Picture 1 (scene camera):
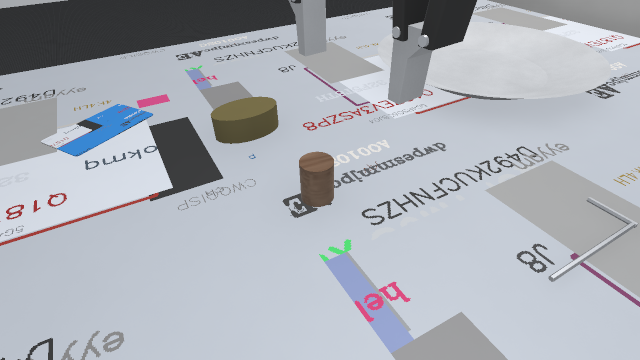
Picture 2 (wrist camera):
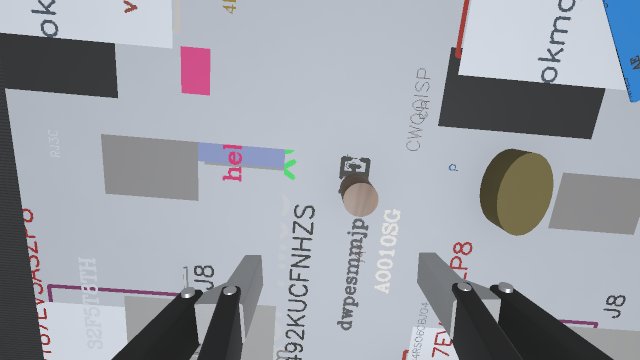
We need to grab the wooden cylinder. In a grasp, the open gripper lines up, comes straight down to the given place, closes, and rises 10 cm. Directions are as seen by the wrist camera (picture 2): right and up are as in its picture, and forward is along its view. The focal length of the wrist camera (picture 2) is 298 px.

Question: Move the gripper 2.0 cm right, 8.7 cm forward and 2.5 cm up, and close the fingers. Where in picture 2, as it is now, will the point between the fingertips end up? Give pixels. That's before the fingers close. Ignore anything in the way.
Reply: (358, 202)

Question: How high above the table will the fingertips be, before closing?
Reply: 0.7 cm

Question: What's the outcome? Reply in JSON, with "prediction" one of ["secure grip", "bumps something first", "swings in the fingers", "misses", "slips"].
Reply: {"prediction": "secure grip"}

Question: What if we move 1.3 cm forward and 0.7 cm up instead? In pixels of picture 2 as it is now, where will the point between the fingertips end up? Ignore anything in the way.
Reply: (338, 248)

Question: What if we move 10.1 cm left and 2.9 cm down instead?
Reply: (128, 330)
